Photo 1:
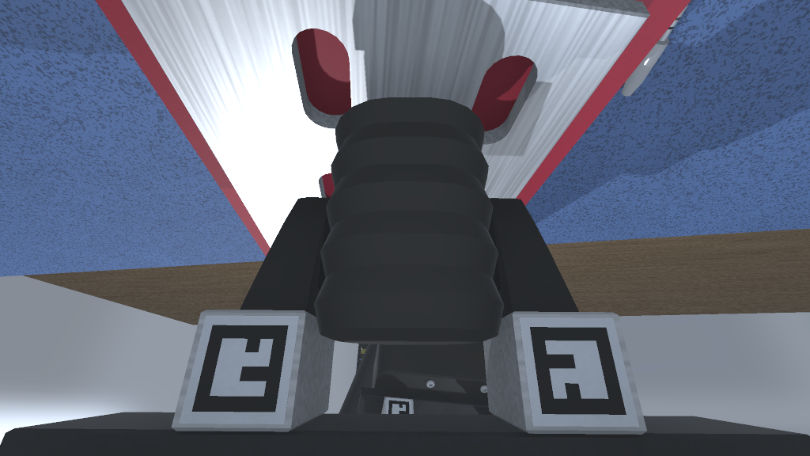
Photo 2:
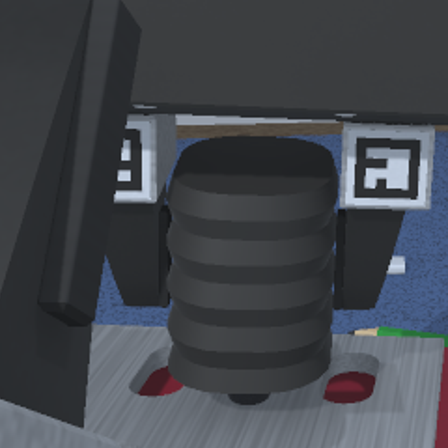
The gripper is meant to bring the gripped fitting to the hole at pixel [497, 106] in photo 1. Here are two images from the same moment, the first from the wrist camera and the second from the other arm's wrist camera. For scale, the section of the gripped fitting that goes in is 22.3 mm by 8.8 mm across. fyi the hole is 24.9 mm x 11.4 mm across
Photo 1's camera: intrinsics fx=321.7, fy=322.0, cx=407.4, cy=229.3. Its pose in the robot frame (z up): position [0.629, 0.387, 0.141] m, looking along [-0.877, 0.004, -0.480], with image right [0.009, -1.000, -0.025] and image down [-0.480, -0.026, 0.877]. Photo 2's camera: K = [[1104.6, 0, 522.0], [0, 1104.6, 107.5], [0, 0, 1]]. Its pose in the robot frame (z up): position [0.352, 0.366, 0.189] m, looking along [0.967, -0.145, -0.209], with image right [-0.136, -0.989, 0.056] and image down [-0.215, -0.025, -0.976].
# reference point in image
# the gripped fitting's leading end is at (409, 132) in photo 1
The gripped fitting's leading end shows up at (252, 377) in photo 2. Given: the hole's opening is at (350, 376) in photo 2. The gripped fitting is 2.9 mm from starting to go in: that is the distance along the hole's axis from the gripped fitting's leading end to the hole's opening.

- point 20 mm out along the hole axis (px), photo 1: (508, 175)
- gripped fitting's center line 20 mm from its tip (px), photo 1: (409, 204)
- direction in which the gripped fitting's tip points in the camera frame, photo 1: [0.01, -0.92, 0.40]
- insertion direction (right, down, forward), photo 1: [0.03, -0.88, 0.48]
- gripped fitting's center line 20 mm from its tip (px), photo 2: (253, 291)
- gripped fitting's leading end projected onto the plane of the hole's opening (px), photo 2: (252, 390)
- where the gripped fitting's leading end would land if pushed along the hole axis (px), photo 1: (410, 123)

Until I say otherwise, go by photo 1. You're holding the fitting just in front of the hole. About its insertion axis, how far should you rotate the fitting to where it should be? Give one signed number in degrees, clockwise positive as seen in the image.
+7°

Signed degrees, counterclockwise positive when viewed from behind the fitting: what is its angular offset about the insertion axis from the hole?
+7

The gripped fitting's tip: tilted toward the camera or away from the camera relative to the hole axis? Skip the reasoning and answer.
toward

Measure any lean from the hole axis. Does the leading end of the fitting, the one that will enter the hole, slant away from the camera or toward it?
toward

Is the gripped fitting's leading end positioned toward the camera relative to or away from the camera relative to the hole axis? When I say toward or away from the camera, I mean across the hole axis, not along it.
away

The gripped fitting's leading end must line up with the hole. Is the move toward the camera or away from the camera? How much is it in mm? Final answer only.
toward, 2 mm

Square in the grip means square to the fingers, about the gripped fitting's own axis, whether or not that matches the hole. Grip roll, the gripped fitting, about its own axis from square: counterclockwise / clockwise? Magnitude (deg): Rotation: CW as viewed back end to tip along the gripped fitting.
0 deg

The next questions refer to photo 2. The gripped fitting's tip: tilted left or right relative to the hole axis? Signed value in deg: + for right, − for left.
-1
